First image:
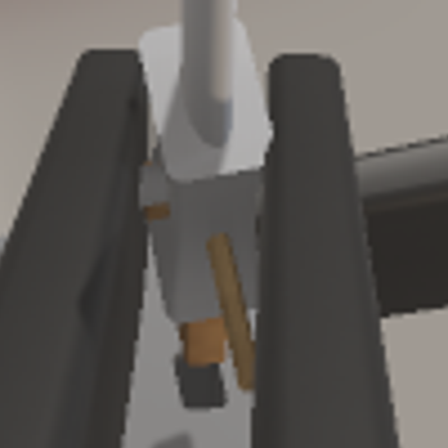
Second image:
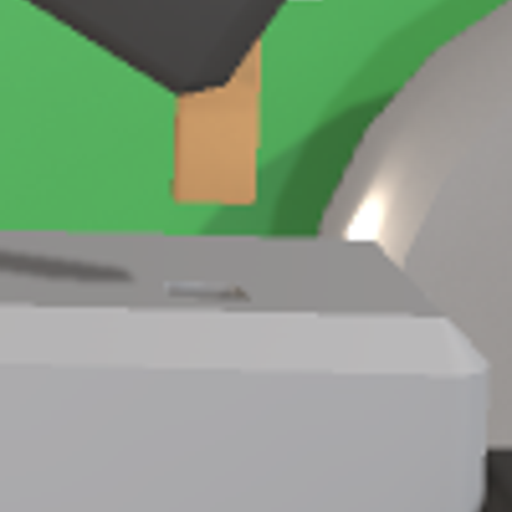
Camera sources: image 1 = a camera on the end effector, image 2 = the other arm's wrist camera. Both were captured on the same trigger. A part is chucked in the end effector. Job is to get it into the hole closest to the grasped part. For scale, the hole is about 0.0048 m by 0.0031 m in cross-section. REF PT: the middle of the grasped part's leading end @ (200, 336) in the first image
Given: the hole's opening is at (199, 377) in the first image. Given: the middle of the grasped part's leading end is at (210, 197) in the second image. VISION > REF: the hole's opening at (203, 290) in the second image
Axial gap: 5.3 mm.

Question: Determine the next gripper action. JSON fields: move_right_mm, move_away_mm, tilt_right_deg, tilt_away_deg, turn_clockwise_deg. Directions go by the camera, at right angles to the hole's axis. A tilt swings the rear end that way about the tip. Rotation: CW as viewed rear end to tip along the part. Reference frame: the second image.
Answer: {"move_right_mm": -0.1, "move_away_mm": 0.0, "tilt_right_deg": 0, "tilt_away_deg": 0, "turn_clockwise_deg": 0}

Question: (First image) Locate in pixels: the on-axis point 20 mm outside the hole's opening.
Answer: (203, 218)

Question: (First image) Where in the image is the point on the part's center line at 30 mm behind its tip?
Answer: (207, 71)

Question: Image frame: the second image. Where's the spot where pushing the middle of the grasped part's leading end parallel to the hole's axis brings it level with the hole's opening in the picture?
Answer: (206, 290)

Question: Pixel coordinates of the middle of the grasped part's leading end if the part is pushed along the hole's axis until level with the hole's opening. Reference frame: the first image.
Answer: (199, 375)
